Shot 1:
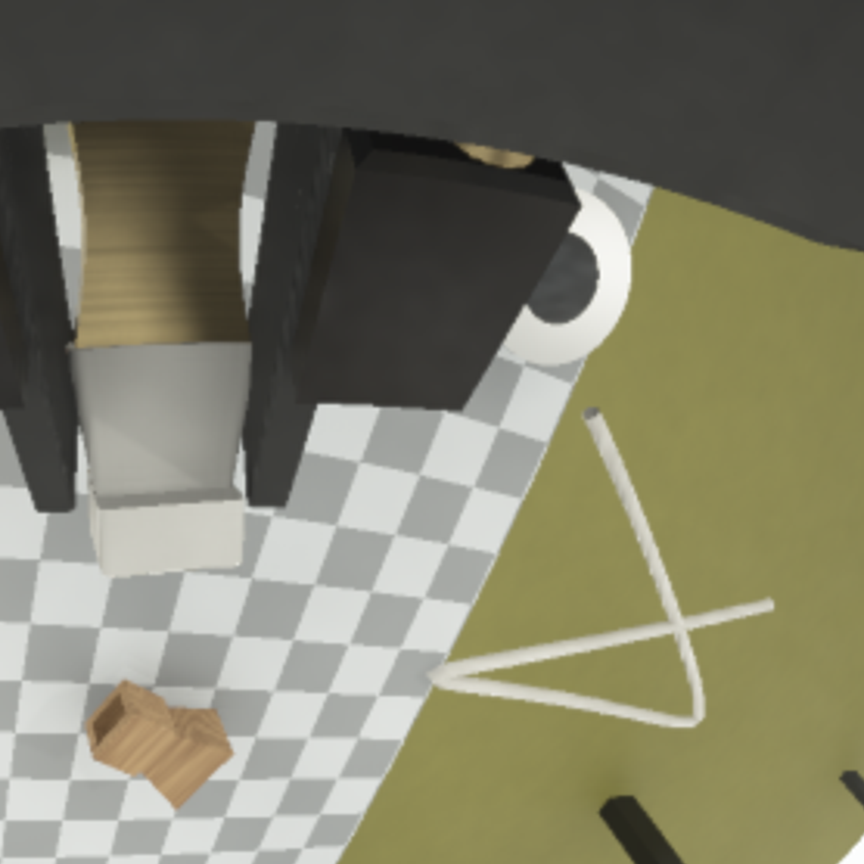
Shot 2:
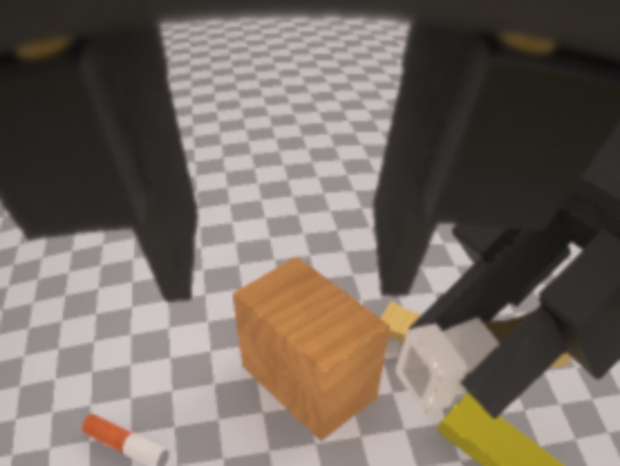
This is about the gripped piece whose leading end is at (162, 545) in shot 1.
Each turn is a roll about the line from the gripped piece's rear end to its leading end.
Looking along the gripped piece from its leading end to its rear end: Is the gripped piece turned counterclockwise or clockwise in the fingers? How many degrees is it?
Clockwise, 10°
